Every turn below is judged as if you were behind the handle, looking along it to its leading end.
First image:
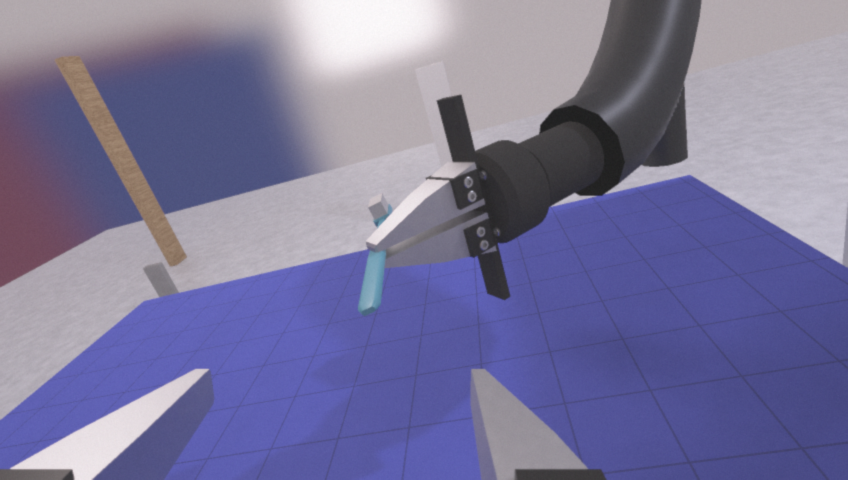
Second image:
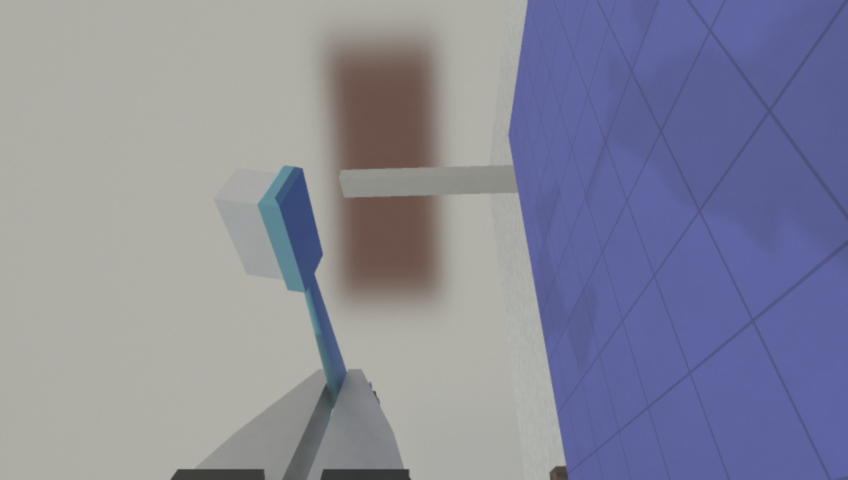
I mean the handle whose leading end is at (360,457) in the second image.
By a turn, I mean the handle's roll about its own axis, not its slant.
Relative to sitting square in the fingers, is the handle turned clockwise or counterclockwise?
Clockwise
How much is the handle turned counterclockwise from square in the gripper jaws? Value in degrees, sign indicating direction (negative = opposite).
-10
